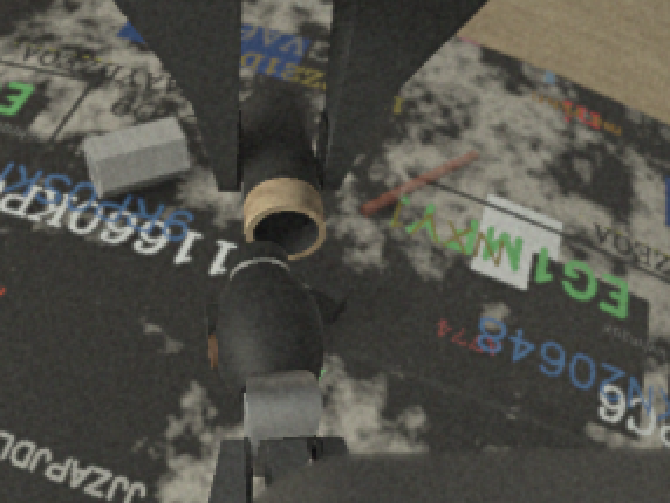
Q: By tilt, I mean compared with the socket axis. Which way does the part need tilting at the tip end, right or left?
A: Right
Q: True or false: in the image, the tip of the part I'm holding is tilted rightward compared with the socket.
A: False
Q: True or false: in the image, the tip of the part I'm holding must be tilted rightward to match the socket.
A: True
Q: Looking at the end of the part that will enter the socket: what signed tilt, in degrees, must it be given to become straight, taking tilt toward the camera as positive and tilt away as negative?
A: -3.9°
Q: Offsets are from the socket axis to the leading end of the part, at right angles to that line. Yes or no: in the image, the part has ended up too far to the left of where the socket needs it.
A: Yes
